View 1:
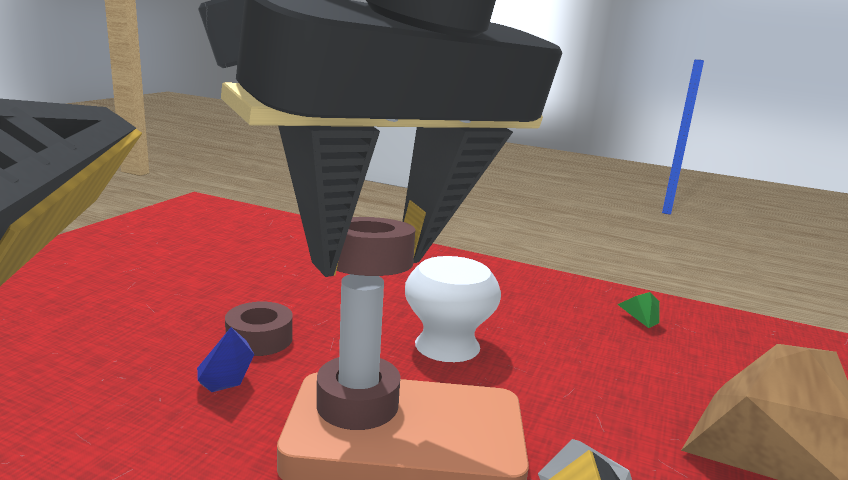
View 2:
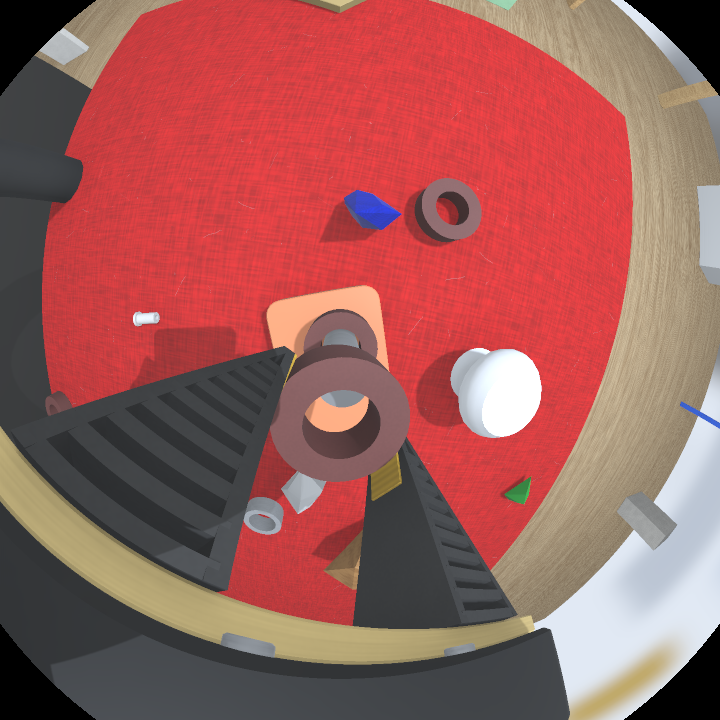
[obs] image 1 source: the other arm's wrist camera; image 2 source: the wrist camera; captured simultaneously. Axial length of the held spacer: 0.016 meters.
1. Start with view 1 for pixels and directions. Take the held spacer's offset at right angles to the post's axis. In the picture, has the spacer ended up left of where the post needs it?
No
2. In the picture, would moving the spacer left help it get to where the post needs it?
Yes
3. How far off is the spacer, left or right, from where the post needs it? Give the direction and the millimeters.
1.9 mm right
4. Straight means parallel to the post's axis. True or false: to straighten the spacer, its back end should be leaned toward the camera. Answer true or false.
true
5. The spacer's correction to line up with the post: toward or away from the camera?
Away
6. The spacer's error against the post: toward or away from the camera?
Toward
